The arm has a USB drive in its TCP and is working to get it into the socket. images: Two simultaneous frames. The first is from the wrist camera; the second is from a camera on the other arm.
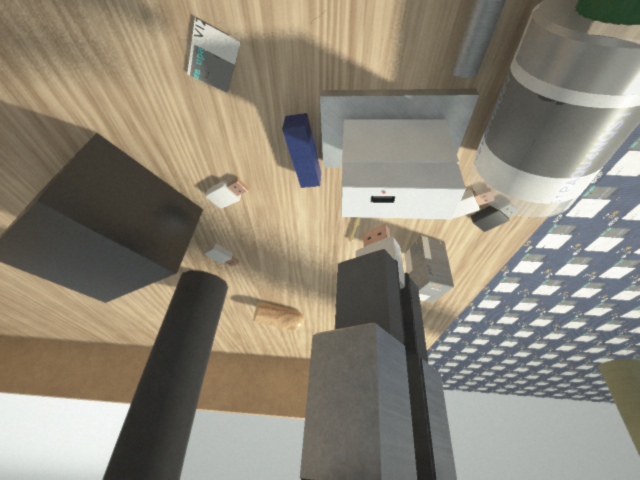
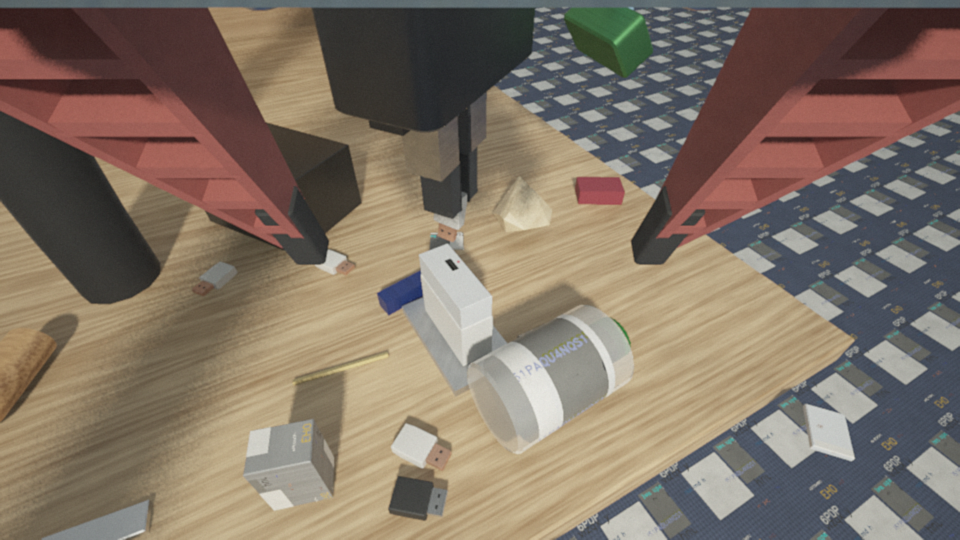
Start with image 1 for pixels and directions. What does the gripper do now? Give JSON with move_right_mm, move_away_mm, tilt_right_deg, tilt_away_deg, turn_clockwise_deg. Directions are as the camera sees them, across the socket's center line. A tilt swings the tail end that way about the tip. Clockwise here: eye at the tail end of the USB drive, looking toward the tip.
{"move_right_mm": 4.2, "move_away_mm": 0.4, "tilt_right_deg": -1, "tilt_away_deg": 10, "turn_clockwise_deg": 33}
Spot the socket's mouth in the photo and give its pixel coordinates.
[382, 199]
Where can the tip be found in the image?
[375, 231]
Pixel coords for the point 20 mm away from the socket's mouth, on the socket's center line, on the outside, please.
[384, 229]
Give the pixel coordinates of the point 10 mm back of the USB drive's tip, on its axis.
[377, 245]
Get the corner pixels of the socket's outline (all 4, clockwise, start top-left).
[370, 195], [395, 196], [394, 203], [370, 202]
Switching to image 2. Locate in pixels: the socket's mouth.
[451, 264]
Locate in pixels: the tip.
[446, 237]
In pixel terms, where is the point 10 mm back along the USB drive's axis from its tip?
[448, 225]
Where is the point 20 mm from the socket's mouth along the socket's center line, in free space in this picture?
[450, 242]
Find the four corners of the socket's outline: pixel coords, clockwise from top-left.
[444, 260], [450, 258], [459, 268], [452, 271]
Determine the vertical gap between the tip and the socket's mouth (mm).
21
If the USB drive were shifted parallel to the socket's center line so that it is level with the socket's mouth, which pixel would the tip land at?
[448, 261]
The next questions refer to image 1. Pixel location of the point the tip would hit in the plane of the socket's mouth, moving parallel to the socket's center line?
[374, 199]
